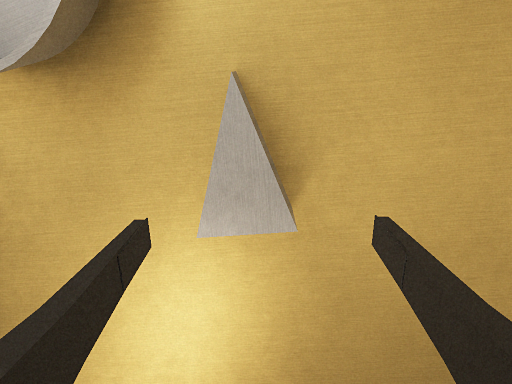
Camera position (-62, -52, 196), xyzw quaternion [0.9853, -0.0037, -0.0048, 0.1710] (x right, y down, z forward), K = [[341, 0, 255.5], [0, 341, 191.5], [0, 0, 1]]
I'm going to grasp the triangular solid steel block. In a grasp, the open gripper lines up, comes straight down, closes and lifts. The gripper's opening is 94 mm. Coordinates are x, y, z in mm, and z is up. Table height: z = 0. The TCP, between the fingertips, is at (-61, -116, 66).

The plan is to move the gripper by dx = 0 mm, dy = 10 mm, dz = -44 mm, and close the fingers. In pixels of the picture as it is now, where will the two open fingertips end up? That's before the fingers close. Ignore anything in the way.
(172, 178) and (348, 176)

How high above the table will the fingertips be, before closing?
22 mm

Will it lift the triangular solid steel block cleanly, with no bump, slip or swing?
Yes.
